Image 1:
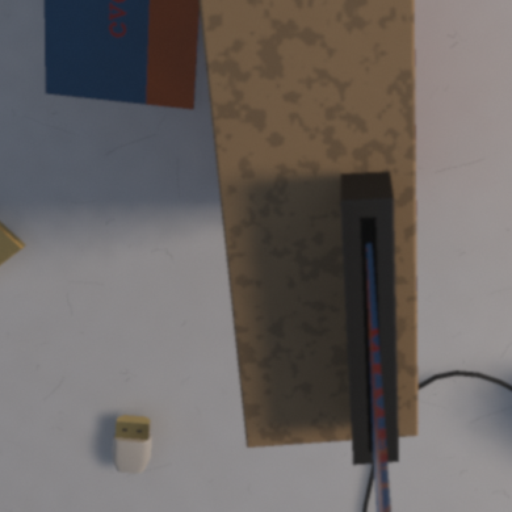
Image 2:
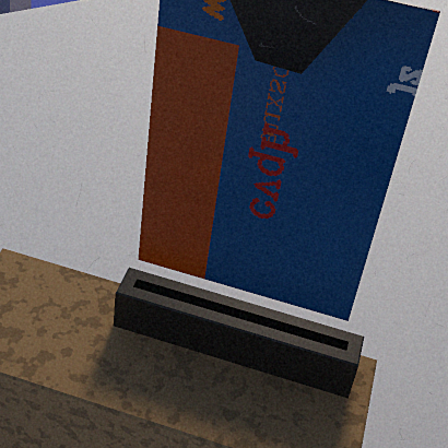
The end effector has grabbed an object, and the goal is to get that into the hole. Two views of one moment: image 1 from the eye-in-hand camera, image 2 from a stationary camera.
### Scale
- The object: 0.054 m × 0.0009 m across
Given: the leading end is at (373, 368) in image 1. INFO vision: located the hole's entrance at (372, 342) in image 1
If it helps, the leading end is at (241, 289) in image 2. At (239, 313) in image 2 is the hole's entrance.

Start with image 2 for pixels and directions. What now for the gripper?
It's lined up and straight, so slide it straight in.
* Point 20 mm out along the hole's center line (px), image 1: (376, 412)
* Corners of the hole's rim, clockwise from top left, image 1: (359, 217), (376, 216), (382, 451), (368, 452)
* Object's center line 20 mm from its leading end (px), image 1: (377, 447)
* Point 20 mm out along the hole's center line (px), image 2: (249, 258)
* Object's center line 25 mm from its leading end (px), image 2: (254, 214)
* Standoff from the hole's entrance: 0.0090 m
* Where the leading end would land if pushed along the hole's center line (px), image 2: (236, 313)
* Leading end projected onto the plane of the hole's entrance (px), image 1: (371, 339)
